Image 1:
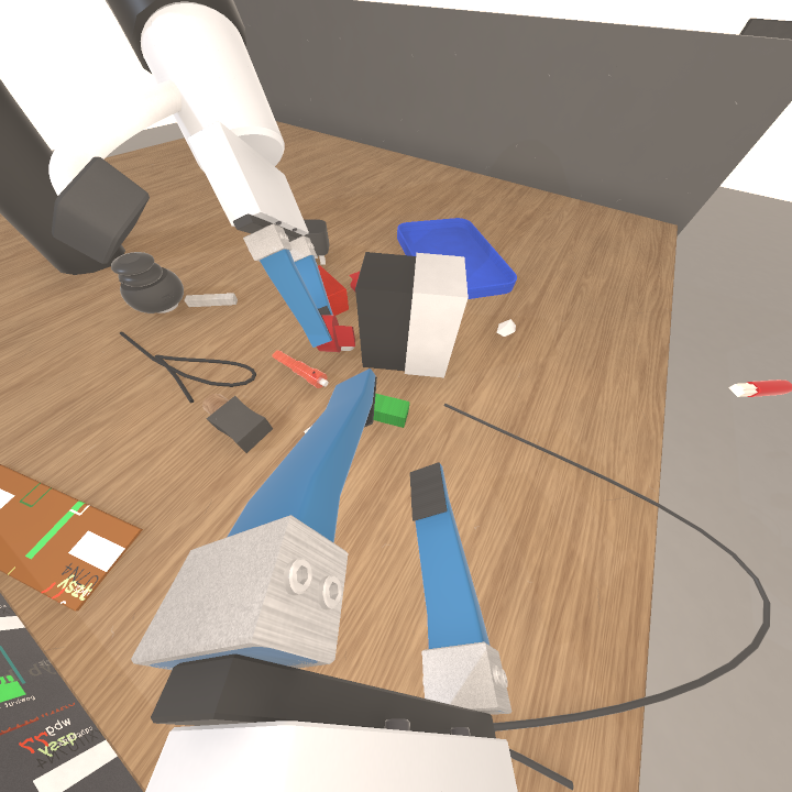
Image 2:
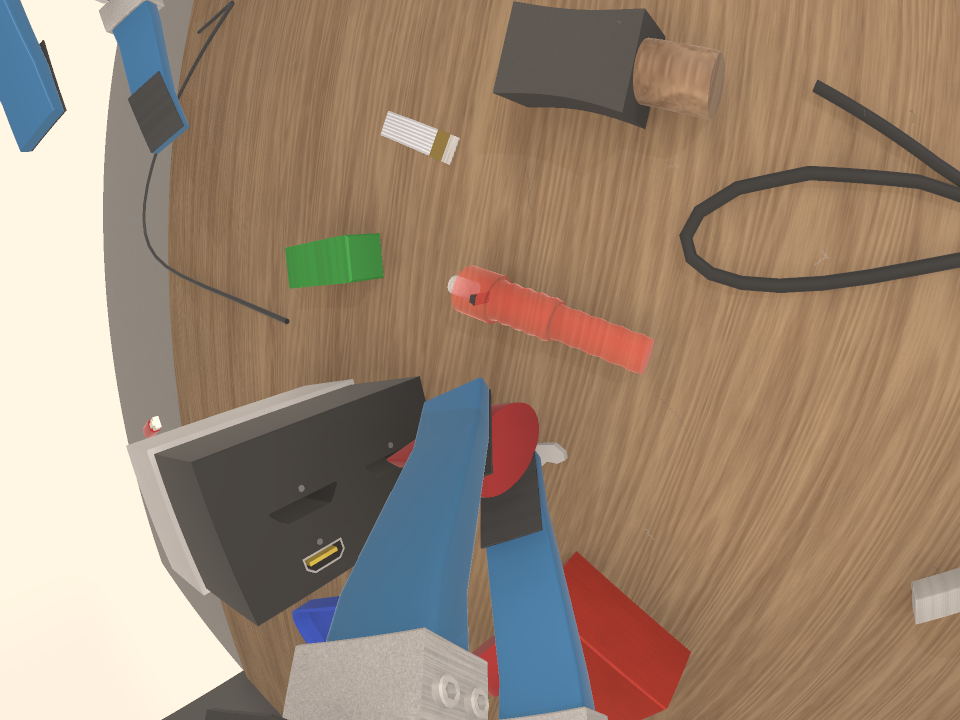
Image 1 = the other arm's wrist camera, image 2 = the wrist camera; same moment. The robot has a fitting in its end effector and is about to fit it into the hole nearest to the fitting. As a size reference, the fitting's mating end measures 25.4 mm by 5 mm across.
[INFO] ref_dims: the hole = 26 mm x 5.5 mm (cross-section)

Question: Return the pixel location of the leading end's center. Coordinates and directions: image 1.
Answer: x=354, y=335
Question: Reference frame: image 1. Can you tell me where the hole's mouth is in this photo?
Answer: x=364, y=333
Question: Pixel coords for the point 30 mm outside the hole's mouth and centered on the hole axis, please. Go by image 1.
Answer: x=335, y=330
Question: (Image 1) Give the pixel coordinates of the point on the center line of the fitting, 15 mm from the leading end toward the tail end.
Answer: x=339, y=334
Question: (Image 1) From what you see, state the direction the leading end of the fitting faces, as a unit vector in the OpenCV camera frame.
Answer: [1.00, 0.06, -0.07]
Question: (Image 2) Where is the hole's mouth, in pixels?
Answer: x=394, y=460
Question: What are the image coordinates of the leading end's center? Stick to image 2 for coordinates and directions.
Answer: x=411, y=449
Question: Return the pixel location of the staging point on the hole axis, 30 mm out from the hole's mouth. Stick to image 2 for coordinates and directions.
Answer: x=460, y=462
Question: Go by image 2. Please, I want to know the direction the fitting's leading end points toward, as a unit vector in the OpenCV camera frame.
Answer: [-0.83, 0.11, 0.55]
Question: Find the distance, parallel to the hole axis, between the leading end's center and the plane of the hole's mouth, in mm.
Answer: 10.3 mm
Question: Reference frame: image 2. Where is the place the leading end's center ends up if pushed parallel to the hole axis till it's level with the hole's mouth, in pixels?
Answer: x=391, y=449
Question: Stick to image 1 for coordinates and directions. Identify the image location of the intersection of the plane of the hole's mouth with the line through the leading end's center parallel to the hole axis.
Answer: x=364, y=336
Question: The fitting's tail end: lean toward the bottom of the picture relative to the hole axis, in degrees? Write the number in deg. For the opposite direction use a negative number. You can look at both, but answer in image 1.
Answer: 3
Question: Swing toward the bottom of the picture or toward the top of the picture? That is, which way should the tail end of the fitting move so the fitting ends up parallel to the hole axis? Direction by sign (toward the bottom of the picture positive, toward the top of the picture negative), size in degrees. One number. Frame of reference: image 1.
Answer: -3
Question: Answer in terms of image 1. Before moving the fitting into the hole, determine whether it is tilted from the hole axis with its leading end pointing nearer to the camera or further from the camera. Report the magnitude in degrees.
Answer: 2 degrees nearer
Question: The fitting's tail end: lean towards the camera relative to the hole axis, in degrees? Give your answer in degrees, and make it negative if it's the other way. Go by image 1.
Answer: -2
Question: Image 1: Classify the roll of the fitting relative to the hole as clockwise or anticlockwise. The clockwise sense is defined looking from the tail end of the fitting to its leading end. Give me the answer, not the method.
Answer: Anticlockwise
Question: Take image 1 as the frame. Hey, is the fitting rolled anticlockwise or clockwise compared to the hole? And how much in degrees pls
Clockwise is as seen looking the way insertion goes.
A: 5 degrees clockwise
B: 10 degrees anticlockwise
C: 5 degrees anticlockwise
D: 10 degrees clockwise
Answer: C
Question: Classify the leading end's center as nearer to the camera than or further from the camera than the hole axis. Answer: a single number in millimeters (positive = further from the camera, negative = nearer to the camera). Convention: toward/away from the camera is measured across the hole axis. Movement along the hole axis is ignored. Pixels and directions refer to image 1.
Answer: -2.9
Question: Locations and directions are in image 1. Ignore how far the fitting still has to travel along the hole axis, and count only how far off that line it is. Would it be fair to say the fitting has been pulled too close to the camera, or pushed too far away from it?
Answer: pulled
